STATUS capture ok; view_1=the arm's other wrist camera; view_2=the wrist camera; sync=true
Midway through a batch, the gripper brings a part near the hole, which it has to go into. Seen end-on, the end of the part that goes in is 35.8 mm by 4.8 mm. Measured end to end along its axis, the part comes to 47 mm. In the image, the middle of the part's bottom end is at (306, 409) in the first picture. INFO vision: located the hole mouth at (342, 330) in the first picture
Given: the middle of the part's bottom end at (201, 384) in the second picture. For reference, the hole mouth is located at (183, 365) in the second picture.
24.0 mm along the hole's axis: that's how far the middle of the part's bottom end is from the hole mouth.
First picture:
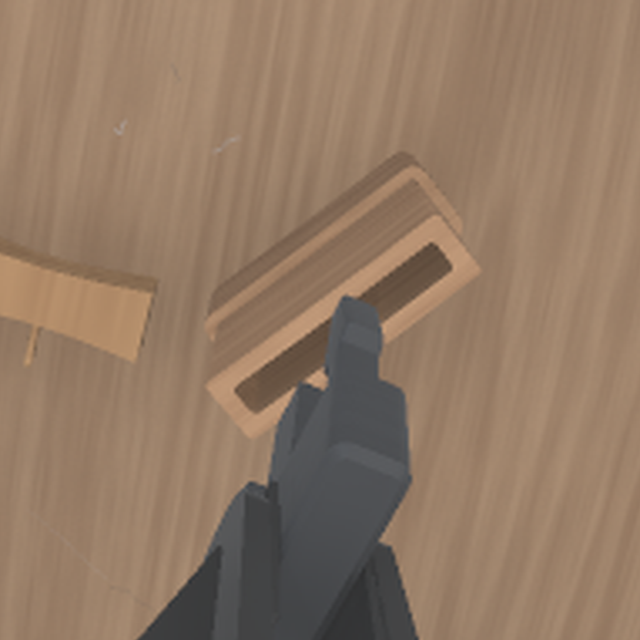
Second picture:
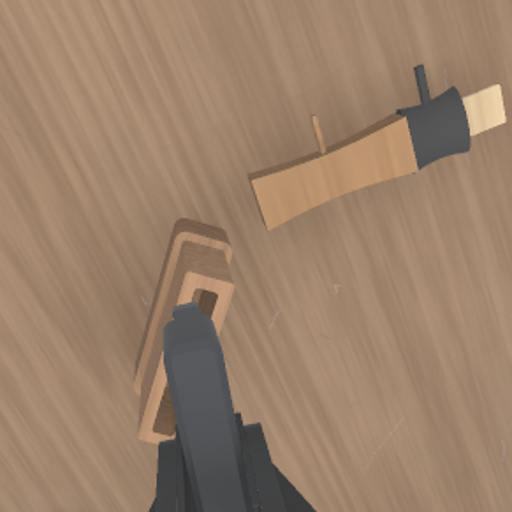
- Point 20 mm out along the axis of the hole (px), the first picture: (350, 376)
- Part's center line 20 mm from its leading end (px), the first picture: (297, 487)
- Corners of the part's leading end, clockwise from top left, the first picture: (343, 292), (379, 308), (271, 514), (237, 500)
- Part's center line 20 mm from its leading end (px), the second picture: (207, 418)
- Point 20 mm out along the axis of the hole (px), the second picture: (185, 402)
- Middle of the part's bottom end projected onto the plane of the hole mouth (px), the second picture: (196, 341)
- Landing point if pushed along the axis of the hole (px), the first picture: (302, 350)
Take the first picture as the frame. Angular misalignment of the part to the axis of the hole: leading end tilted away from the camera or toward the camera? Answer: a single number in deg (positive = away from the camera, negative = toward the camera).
-5
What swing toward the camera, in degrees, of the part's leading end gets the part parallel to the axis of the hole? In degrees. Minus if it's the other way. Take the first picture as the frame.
-5
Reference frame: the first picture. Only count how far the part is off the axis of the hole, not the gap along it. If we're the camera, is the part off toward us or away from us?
away from us
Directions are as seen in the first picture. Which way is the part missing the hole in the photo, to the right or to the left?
It's missing it to the left.
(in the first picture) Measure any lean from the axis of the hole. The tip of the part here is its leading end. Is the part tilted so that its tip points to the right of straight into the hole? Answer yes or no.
yes
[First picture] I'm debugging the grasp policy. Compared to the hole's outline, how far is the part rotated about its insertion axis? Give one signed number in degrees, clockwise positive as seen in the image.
-28°
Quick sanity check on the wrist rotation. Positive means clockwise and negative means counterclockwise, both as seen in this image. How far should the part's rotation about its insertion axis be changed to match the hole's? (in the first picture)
28°
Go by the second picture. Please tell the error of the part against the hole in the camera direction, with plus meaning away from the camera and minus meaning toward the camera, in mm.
-5.5 mm
